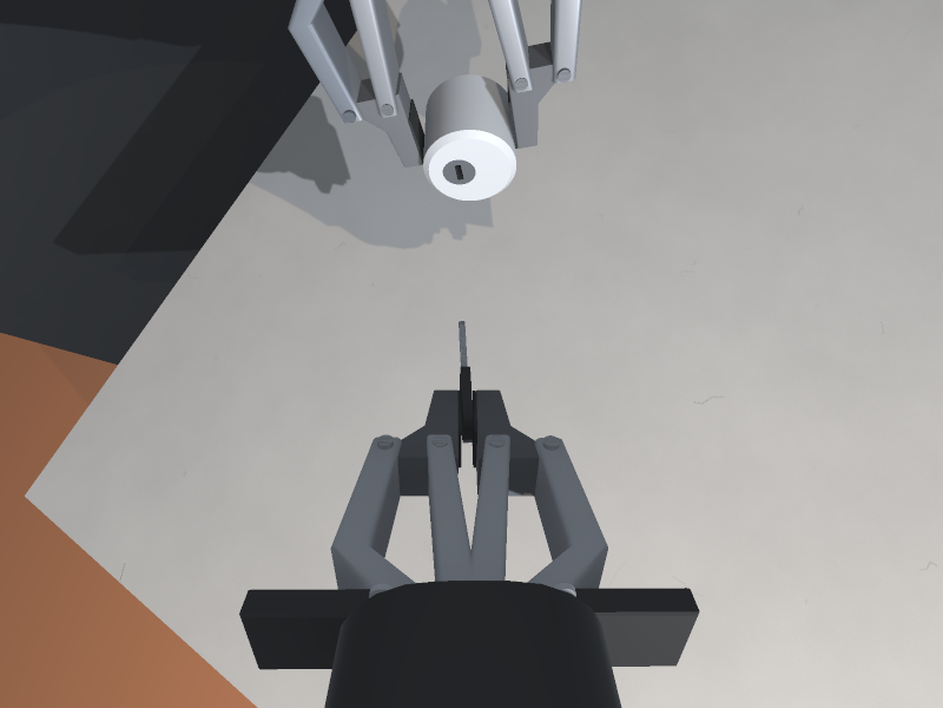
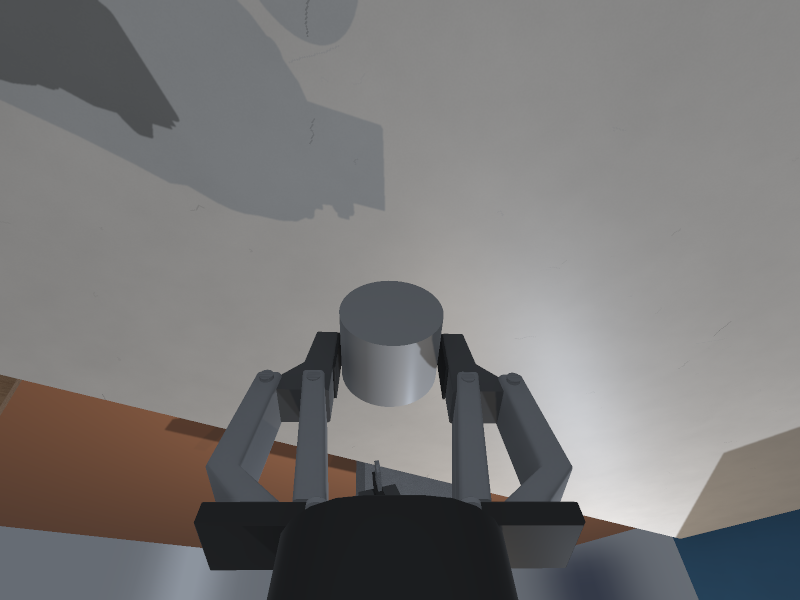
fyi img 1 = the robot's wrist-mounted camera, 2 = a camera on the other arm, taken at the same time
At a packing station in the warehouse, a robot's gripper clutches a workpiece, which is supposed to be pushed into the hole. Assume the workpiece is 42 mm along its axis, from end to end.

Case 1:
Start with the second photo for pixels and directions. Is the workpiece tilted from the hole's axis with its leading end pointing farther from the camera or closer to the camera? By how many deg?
farther, 1°

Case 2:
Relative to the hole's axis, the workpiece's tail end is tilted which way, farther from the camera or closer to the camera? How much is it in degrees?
closer, 1°

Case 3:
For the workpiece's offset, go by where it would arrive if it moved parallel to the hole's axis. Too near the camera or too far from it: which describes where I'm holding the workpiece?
Too far from it.

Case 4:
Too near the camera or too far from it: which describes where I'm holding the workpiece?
Too far from it.

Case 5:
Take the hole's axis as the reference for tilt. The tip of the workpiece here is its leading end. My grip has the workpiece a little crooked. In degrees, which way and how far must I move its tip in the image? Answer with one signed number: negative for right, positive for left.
-3°

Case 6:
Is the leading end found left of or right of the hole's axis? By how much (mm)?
right, 0.4 mm

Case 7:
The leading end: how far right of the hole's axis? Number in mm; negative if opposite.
0.4
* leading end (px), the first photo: (461, 322)
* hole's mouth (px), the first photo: (459, 172)
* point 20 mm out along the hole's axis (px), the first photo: (458, 210)
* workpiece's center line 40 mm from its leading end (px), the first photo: (467, 429)
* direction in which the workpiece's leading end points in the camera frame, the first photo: [-0.06, -0.89, 0.46]
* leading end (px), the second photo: (377, 462)
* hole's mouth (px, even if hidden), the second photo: (378, 374)
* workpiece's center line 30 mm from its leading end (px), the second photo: (379, 494)
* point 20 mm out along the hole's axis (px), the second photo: (377, 406)
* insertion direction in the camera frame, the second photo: [0.05, -0.80, -0.60]
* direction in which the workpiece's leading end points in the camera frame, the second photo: [-0.01, -0.81, -0.59]
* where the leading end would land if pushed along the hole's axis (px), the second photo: (379, 368)
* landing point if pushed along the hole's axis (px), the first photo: (462, 178)
